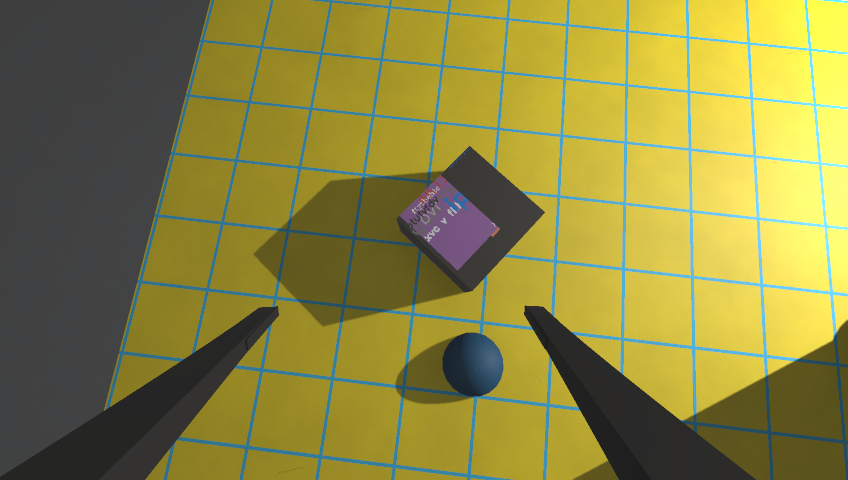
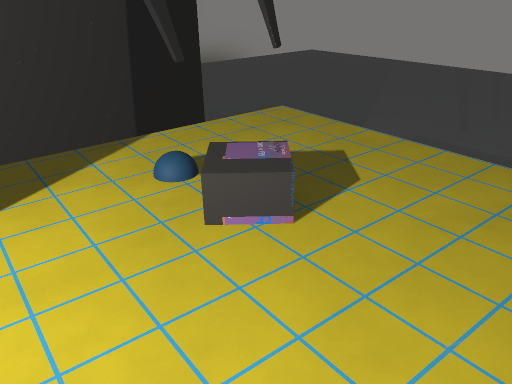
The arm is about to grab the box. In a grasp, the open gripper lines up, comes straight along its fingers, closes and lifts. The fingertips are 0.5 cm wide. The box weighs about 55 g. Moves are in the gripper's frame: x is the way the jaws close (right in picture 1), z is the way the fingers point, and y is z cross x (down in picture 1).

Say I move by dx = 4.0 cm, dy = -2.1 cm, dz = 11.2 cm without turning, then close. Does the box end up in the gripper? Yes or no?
Yes

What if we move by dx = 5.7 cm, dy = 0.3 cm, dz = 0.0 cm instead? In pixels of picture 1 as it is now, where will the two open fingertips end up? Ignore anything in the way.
(406, 316) and (650, 315)

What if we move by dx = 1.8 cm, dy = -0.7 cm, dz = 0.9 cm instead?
(324, 287) and (559, 286)
